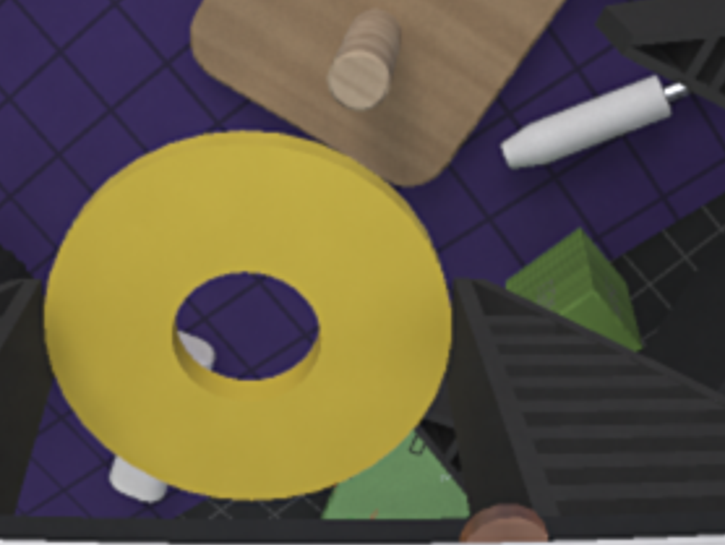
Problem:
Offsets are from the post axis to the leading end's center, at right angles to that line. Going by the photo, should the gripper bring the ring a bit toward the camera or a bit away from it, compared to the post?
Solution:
A bit toward the camera, 5.3 mm.

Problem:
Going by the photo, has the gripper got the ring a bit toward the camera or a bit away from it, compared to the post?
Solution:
A bit away from the camera, 5.3 mm.

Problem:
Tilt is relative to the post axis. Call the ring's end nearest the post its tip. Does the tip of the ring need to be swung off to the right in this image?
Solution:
Yes.

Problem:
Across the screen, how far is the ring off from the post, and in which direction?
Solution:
2.4 mm to the left
